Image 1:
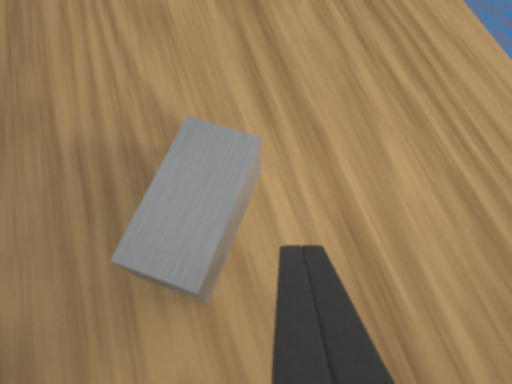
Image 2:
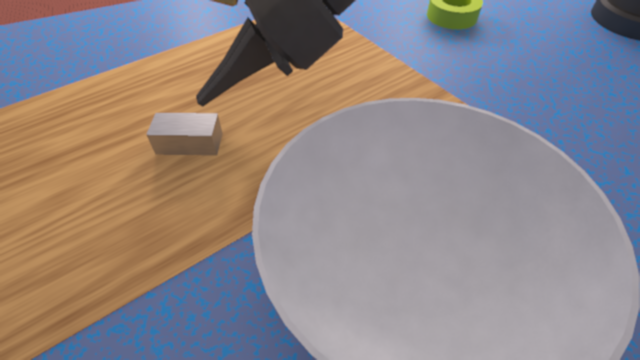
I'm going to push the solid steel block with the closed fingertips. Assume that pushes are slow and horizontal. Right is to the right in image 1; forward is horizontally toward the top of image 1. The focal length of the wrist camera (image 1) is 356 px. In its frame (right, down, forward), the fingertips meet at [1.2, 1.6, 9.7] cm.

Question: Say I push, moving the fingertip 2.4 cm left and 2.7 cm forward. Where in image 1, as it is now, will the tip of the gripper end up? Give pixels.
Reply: [216, 163]

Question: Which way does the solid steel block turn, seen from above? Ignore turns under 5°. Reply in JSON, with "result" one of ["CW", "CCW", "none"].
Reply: {"result": "CCW"}

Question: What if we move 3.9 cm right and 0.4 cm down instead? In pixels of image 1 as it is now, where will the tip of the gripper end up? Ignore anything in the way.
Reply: [435, 254]

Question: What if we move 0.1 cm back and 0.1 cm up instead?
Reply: [301, 252]

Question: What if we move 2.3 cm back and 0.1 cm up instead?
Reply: [306, 341]

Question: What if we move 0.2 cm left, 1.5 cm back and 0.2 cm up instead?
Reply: [297, 307]

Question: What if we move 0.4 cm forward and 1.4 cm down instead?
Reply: [295, 248]
